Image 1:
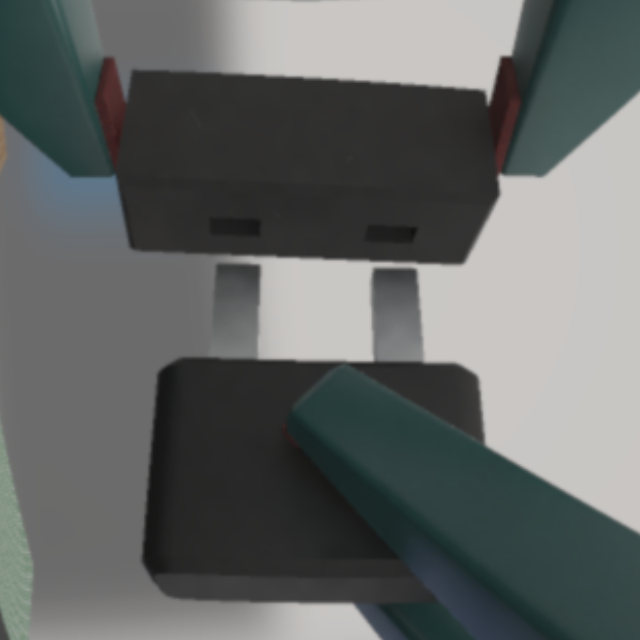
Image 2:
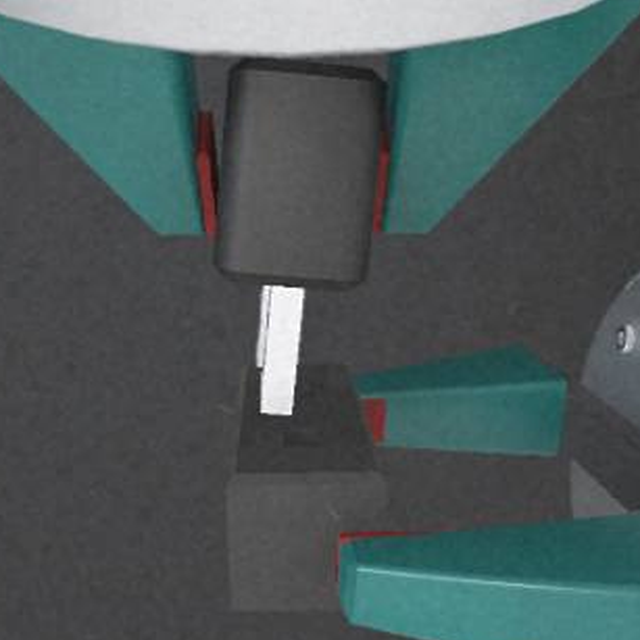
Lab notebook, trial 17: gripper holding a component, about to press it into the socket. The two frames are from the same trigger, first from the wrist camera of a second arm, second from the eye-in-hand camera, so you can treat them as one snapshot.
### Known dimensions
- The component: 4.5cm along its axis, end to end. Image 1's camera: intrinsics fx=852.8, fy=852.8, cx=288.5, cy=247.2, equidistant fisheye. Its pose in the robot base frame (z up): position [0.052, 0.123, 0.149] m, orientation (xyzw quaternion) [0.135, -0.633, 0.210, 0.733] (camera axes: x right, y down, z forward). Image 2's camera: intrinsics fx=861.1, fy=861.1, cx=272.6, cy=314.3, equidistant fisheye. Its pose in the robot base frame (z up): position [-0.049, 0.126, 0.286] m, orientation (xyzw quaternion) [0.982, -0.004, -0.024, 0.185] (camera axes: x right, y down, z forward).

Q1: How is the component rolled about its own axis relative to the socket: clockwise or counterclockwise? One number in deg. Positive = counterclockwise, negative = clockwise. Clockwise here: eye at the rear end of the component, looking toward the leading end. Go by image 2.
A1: +2
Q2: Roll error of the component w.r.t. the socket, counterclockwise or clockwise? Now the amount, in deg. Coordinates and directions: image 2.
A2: counterclockwise, 2°
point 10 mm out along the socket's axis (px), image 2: (298, 346)
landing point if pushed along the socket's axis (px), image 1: (316, 244)
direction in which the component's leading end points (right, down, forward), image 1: [0.01, -0.82, 0.57]
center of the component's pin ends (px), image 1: (316, 271)
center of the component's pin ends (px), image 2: (272, 385)
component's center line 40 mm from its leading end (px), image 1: (317, 549)
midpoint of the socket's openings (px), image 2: (298, 411)
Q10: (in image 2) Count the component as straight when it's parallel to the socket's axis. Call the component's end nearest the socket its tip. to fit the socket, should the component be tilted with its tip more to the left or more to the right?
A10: right
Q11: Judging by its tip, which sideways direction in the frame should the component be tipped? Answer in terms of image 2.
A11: Right
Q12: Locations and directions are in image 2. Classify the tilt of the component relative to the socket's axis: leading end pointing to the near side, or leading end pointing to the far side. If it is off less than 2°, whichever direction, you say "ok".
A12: ok
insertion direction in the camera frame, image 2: [0.01, 0.98, 0.22]
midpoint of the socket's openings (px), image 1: (313, 230)
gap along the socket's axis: 4.3 mm
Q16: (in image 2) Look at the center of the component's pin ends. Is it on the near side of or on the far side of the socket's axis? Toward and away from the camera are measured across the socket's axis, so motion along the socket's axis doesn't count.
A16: near side
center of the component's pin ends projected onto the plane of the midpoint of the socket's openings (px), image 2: (272, 413)
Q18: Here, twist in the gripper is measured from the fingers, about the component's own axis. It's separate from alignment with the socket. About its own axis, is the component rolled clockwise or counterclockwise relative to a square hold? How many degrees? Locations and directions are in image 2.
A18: counterclockwise, 3°
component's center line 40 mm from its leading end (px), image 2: (296, 109)
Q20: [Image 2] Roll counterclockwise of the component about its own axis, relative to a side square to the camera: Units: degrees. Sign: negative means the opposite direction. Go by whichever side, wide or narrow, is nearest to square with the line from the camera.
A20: +4
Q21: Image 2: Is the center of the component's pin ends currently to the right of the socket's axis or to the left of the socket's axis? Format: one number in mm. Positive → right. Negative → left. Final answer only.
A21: -3.9
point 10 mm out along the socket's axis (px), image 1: (313, 295)
